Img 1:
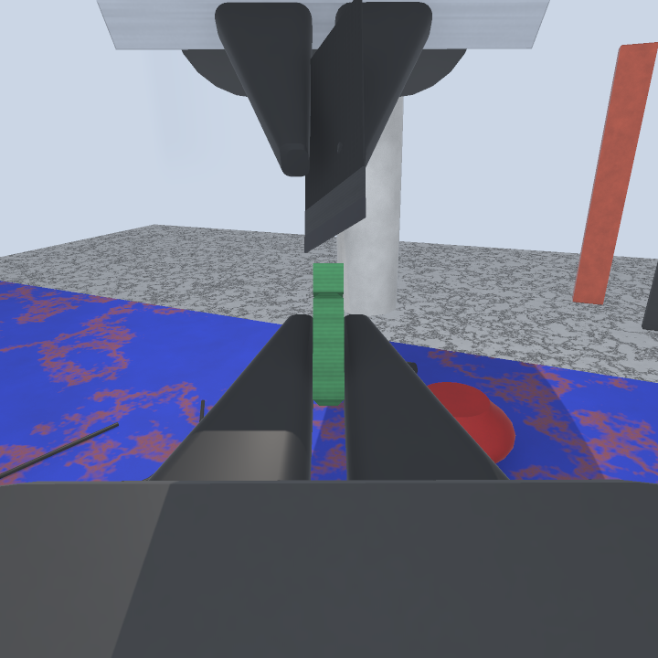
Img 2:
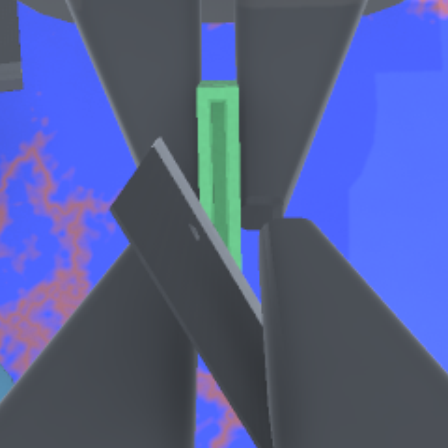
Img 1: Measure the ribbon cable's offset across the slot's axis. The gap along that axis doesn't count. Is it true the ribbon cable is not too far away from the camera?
No
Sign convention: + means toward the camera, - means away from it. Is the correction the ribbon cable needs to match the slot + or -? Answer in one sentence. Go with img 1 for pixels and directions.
The correction is +.
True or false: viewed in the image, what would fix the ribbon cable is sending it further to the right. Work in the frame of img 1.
False
